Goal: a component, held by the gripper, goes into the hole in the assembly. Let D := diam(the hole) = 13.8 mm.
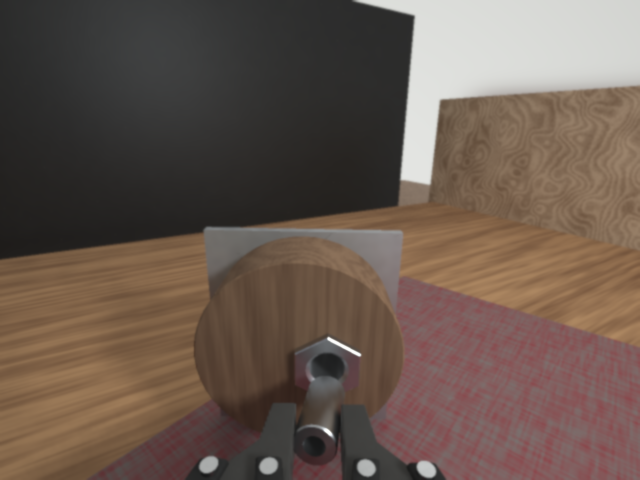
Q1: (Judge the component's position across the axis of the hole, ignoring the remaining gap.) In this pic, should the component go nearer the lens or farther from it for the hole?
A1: Nearer
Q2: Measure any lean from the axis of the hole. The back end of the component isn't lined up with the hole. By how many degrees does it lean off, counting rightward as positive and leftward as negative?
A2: -8.4°
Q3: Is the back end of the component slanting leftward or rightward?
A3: It slants leftward.
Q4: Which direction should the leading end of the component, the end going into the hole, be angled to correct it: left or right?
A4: left
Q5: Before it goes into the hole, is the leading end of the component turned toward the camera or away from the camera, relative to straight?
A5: away
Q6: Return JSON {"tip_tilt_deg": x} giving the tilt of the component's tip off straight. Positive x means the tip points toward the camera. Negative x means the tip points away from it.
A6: {"tip_tilt_deg": -8.0}
